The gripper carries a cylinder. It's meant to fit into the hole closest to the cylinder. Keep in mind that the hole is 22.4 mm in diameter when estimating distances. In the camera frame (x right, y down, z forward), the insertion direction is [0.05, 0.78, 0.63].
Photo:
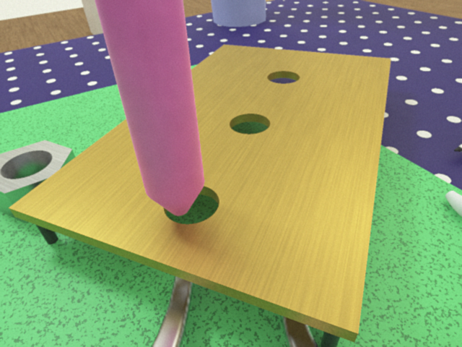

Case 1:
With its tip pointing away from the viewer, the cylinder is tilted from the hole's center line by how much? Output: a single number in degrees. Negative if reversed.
-2
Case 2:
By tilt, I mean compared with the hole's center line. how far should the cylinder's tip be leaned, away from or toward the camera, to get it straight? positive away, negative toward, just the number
+2°
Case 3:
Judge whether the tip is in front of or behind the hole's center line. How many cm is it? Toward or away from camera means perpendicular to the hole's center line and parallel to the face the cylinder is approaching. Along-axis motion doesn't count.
In front, 0.33 cm
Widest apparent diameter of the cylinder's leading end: 17 px
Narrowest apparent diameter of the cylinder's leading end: 11 px
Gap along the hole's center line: 0.10 cm
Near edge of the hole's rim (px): (195, 223)
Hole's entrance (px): (191, 203)
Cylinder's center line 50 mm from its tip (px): (156, 85)
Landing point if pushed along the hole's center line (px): (180, 211)
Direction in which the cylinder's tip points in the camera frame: [0.05, 0.80, 0.60]
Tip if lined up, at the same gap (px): (191, 201)
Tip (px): (180, 209)
